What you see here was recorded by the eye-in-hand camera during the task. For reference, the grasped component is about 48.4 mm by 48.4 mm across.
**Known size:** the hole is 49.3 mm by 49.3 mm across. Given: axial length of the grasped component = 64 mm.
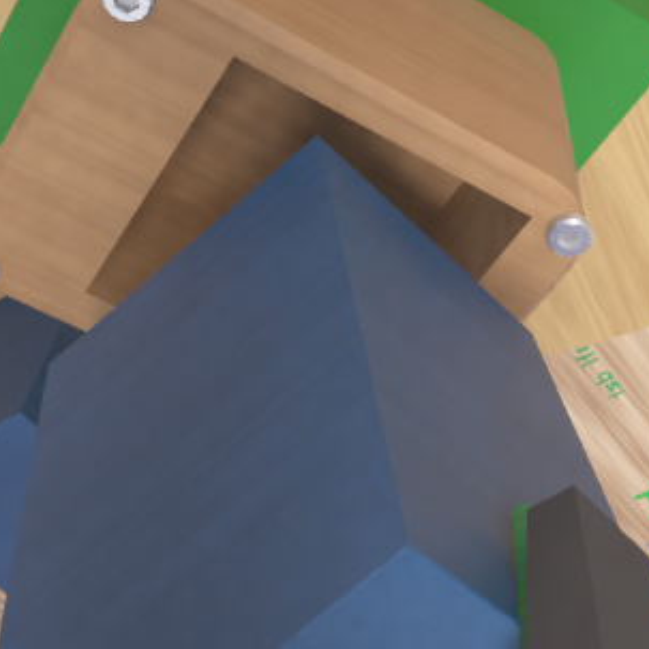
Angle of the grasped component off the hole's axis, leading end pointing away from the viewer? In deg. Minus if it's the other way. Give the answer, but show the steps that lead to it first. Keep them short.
If it were straight, the grasped component would be seen about 45° from end-on
It's seen about 40° from end-on
Its back end leans 45 - 40 = 5° toward the viewer, so its leading end points away from the viewer
=> 5

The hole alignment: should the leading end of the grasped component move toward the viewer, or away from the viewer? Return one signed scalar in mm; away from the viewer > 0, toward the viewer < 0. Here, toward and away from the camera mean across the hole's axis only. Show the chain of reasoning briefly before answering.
Leading end at (303, 346), hole at (303, 255)
Gap along the axis ≈ 11.7 mm
Pushed straight in, it lands at (313, 290)
Its miss has a component of 32.3 px away from the viewer
Scale that way ≈ 5.19 px/mm
Offset = 32.3 / 5.19 = 6.2 mm
=> -6.2

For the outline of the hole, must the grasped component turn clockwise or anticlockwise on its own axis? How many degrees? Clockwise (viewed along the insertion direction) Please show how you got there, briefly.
Across its leading end, its midline runs from (178, 450) to (431, 240)
Matched to the hole, that would run from (222, 471) to (389, 213)
So it's rolled about 19° clockwise
=> anticlockwise, 19°

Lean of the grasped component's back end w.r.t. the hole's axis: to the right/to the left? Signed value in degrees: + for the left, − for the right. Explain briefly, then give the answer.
Leading end at (303, 346)
30 mm back along its center line: (328, 520)
If it were straight, that would be at (269, 536)
The difference has a component of 54.8 px to the right
At about 8.61 px/mm, that's 54.8 / 8.61 = 6.4 mm
Its back end leans asin(6.4 / 30) = 12° that way, so its leading end points to the left
=> -12
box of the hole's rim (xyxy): [84, 55, 532, 421]
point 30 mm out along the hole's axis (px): (271, 414)
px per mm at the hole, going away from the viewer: 5.3
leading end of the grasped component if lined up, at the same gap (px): (291, 310)
